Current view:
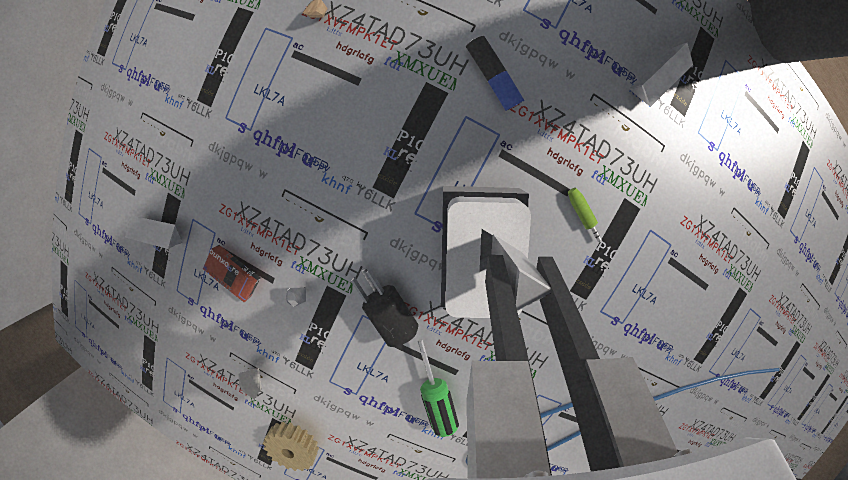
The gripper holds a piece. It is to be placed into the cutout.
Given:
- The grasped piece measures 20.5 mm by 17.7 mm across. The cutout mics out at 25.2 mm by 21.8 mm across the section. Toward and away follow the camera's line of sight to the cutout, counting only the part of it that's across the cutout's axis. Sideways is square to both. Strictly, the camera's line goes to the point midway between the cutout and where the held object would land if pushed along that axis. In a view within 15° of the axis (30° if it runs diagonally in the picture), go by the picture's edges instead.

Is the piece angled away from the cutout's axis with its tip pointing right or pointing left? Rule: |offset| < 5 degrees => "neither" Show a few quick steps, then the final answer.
Tip at (501, 251)
50 mm back along its center line: (524, 284)
If it were straight, that would be at (518, 284)
The difference has a component of 5.6 px right
At about 2.35 px/mm, that's 5.6 / 2.35 = 2.4 mm
Its rear end leans asin(2.4 / 50) = 3° that way, so its tip points left
Final answer: neither

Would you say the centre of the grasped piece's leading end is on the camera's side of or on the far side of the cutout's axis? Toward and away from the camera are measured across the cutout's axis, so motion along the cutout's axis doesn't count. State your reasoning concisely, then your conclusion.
Tip at (501, 251), cutout at (493, 251)
Gap along the axis ≈ 0.7 mm
Pushed straight in, it lands at (501, 251)
Its miss has a component of 3.9 px away from the camera
Scale that way ≈ 1.72 px/mm
Offset = 3.9 / 1.72 = 2.3 mm
Final answer: far side

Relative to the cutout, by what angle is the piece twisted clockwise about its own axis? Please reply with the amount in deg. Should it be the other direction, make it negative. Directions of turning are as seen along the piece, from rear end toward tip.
+1
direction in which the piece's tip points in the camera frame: [0.01, -0.25, 0.97]
